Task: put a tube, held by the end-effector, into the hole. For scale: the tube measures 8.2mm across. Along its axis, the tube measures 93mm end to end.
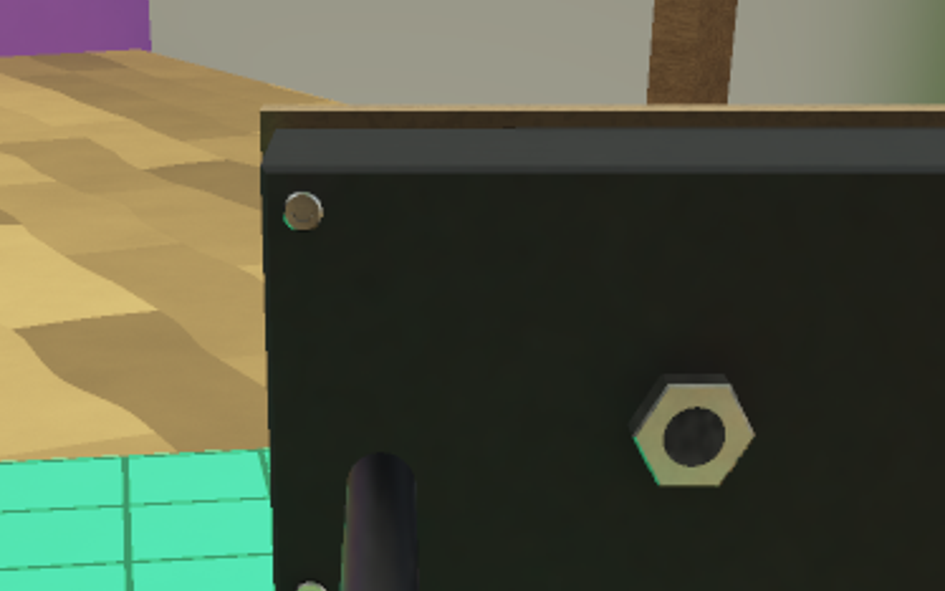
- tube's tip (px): (381, 485)
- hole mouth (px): (694, 437)
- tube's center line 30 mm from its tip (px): (379, 586)
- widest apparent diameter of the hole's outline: 64 px
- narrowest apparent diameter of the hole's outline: 58 px
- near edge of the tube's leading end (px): (371, 453)
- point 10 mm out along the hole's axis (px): (707, 462)
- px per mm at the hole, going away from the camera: 7.0
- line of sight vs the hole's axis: 21°
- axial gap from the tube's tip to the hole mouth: 26.5 mm
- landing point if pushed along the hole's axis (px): (382, 416)
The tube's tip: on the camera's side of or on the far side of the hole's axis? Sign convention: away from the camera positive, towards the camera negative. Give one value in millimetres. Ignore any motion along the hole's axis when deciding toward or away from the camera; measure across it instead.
-14.4
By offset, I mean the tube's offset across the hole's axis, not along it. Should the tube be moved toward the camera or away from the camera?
away from the camera
